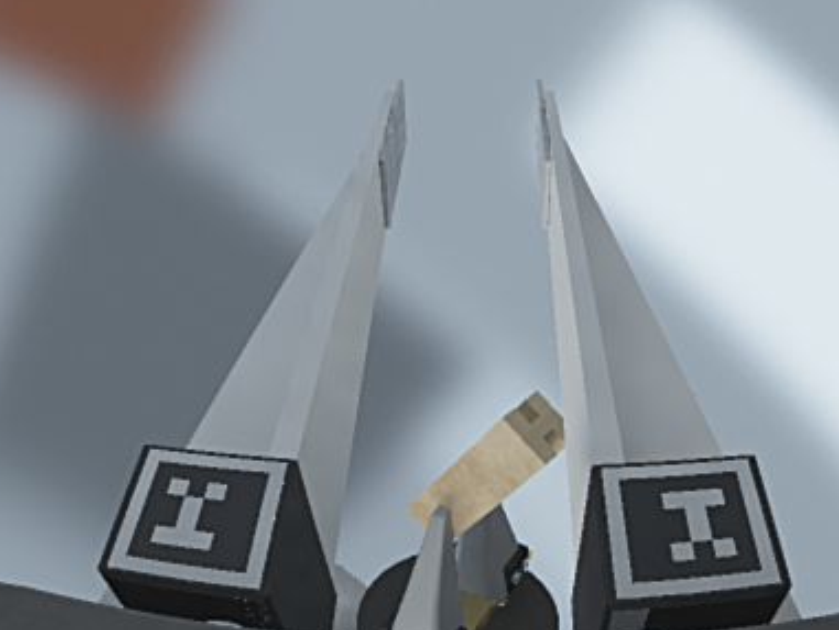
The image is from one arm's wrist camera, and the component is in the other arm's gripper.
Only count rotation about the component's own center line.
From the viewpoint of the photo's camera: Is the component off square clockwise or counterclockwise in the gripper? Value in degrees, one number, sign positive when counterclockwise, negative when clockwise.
-8
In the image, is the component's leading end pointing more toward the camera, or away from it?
toward
